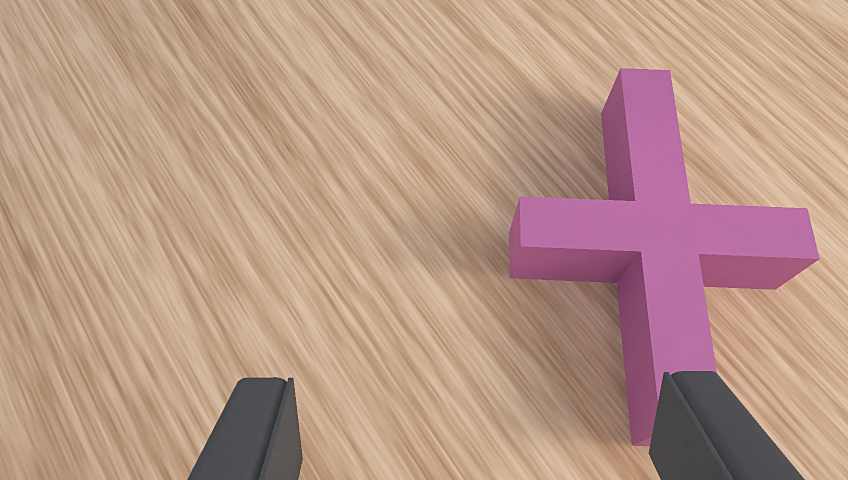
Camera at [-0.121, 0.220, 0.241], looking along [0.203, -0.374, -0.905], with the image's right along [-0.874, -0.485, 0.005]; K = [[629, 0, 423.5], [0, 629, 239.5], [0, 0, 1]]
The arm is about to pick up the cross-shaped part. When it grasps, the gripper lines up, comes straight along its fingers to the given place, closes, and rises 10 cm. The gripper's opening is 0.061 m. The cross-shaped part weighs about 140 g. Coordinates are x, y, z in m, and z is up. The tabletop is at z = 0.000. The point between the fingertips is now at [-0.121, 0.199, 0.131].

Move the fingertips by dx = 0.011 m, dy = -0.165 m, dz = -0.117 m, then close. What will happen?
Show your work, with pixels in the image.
Open fingertips: [534, 115] and [672, 114]
Their height above the table: 0.013 m
Way in: clear.
The fingers overlap it by 0.039 m from their tips.
Width at the pads: 0.023 m
Once gripped, the pads press on it head-on.
Weight: about 140 g
Center of mass: [652, 244]
The pads can hold that.
Answer: It's held firmly, and lifts cleanly.

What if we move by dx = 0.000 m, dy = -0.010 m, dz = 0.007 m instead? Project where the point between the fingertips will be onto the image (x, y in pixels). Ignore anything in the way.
[506, 358]
